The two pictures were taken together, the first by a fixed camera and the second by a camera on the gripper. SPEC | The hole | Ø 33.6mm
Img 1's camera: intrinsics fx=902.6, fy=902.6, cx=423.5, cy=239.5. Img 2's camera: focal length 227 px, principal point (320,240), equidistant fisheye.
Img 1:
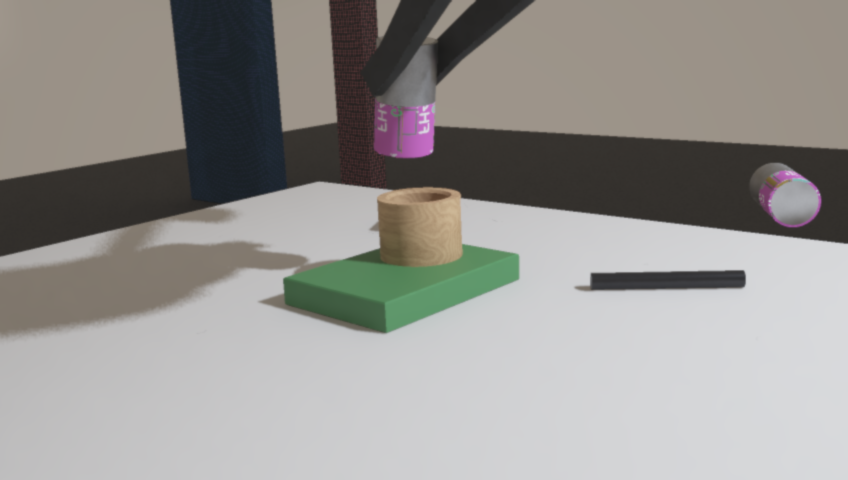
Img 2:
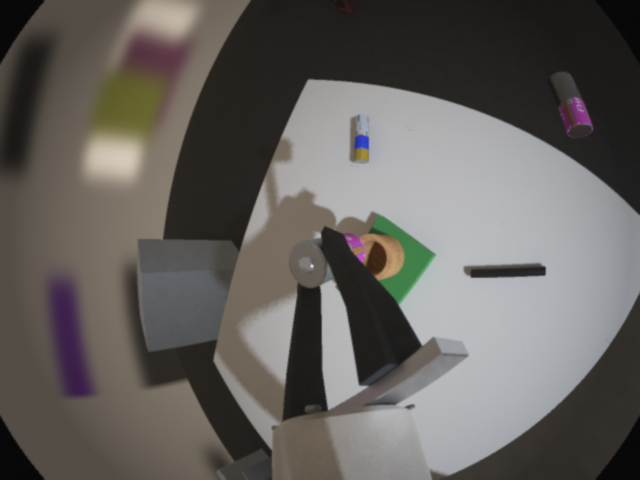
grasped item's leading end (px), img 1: (403,149)
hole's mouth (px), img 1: (418,195)
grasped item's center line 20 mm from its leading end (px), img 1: (404,114)
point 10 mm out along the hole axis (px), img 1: (417,178)
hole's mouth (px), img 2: (369,257)
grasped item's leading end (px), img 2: (348,251)
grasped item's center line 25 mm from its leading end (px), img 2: (334,256)
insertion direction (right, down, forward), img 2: [0.66, 0.02, 0.75]
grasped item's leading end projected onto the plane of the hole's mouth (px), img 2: (362,250)
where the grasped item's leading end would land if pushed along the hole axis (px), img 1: (405,193)
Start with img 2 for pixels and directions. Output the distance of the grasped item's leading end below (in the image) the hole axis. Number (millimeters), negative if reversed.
-7
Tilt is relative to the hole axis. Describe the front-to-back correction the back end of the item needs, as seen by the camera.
Leaning away from the camera
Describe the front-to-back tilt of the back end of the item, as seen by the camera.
Leaning toward the camera
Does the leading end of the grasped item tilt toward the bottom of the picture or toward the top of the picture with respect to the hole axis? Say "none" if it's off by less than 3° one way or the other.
up
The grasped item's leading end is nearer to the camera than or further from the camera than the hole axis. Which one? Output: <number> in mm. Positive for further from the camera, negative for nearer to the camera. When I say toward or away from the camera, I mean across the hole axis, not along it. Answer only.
8
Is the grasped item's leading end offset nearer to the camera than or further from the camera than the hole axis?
further
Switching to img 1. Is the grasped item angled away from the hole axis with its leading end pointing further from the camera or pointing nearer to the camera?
further
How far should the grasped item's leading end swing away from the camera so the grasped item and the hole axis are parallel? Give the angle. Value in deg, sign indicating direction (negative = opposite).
-8
